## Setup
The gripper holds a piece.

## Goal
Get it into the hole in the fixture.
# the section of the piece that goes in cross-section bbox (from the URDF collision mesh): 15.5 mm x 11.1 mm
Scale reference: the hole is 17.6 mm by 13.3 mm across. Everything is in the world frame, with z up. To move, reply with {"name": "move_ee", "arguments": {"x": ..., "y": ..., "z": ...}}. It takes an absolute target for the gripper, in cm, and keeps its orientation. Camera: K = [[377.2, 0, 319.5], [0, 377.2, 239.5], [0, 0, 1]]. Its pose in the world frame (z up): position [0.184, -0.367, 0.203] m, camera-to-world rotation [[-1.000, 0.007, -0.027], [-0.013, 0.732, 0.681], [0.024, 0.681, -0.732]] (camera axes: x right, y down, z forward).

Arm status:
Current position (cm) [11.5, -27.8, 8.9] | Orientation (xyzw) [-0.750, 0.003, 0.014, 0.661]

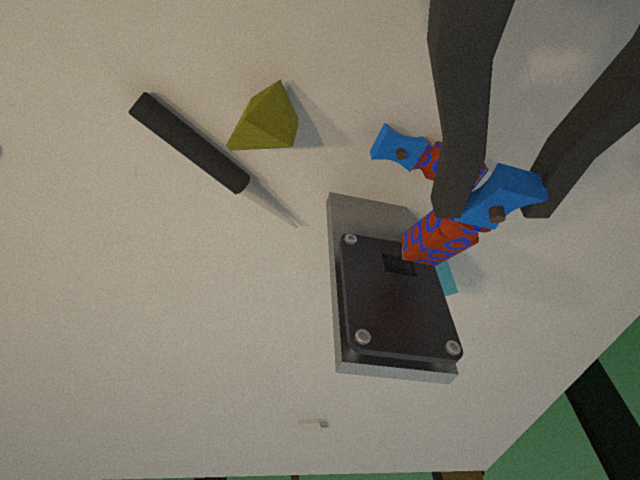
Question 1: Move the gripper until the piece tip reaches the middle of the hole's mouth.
{"name": "move_ee", "arguments": {"x": 12.0, "y": -27.1, "z": 8.9}}
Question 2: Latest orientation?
[-0.750, 0.003, 0.014, 0.661]
